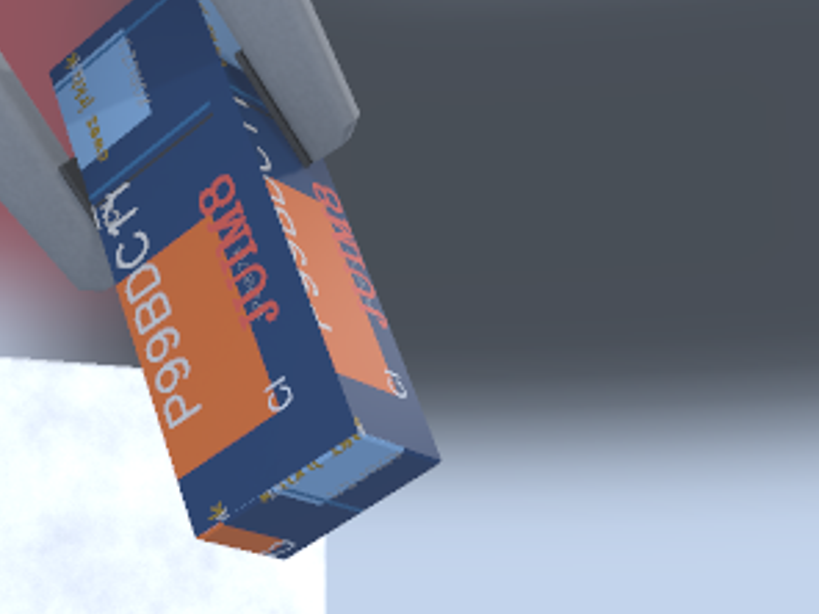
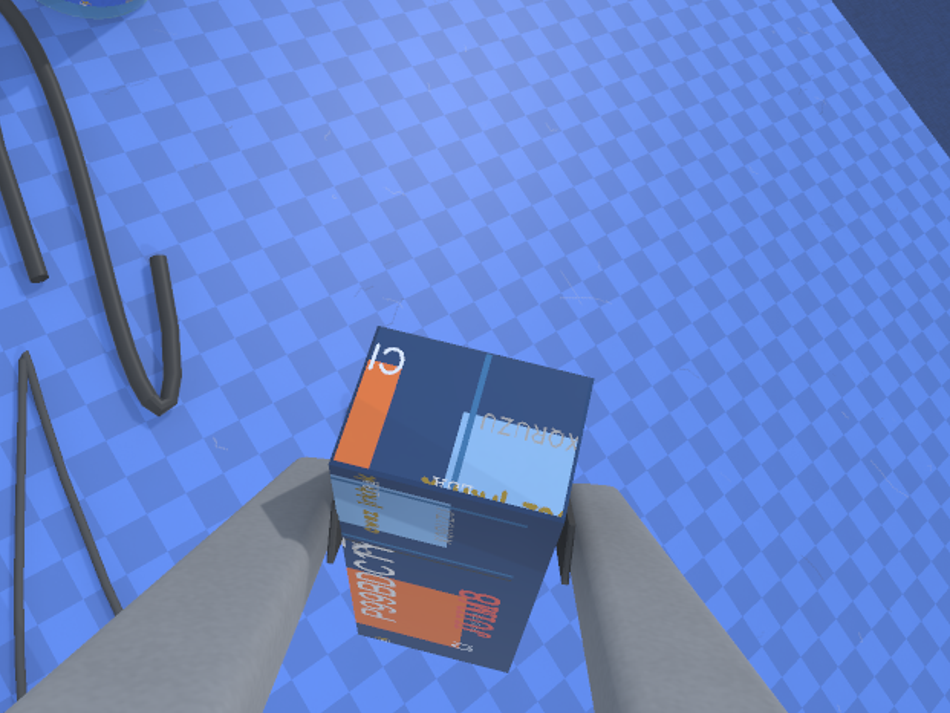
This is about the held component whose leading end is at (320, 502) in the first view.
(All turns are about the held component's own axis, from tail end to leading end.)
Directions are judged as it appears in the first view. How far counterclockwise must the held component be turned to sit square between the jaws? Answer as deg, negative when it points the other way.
-9.0

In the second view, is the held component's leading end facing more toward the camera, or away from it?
away

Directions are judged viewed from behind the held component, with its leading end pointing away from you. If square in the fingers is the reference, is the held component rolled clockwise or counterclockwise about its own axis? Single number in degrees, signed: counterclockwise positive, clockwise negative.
-9.0

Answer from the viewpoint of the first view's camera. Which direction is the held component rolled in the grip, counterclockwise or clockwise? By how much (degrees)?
counterclockwise, 9.0°
